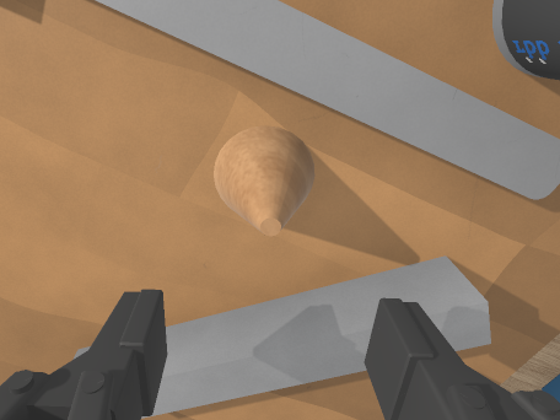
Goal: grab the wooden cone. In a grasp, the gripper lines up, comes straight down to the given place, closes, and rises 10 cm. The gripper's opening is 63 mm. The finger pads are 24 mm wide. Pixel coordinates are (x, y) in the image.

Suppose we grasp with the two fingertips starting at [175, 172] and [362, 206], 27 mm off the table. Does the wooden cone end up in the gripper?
Yes.
